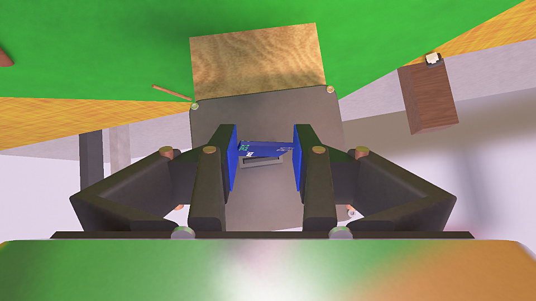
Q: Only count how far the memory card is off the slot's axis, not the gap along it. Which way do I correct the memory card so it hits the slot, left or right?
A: right
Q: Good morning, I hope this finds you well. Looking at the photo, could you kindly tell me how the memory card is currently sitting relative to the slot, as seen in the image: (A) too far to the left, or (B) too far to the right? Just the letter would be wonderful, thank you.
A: A
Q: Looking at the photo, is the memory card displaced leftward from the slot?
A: Yes
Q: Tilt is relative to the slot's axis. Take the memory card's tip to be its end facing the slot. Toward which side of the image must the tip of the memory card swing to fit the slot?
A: Right
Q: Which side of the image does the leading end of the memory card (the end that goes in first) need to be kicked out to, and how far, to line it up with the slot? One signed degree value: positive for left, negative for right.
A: -11°
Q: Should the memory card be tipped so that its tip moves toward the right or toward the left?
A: Its tip should move toward the right.
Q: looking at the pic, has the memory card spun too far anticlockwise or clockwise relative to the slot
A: clockwise
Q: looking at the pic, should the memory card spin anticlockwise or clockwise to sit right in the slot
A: anticlockwise
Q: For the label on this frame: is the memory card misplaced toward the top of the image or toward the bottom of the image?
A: Bottom
